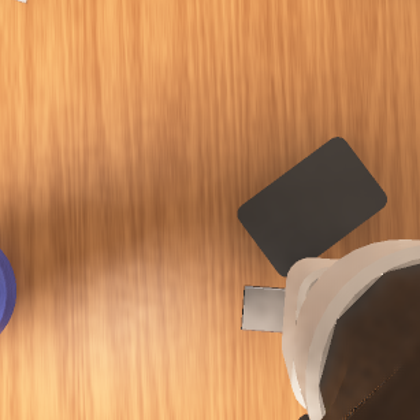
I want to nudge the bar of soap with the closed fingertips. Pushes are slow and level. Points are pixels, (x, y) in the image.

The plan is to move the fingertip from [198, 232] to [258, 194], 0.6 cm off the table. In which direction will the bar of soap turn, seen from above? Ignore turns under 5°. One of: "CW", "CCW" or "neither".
CW
